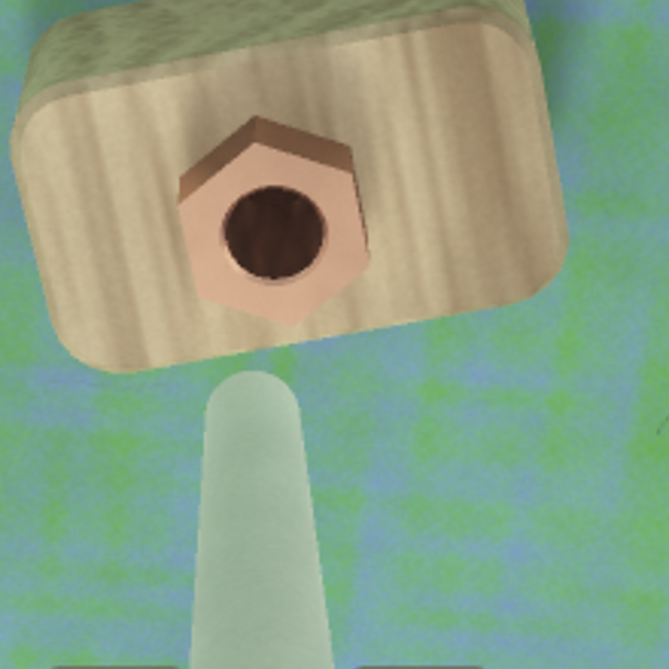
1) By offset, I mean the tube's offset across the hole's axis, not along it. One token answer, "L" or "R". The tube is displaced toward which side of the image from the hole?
L

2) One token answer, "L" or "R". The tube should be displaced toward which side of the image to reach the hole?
R

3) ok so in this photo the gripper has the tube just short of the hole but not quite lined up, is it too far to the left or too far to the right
too far to the left

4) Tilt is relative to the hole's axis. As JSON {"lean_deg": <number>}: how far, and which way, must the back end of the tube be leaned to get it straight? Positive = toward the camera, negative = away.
{"lean_deg": -17}

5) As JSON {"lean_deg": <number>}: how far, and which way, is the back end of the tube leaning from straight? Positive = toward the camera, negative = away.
{"lean_deg": 17}

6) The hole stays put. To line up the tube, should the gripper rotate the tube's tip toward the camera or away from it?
Rotate the tip 17° toward the camera.
